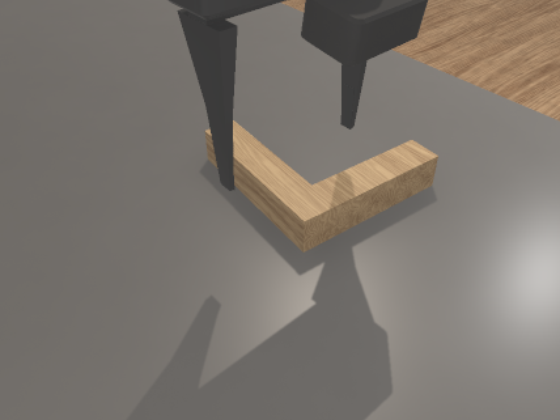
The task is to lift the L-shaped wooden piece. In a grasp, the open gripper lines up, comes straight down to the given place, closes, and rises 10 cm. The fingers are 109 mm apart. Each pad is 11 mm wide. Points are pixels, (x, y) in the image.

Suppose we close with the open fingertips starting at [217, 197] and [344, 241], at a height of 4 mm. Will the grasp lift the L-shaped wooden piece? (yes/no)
no
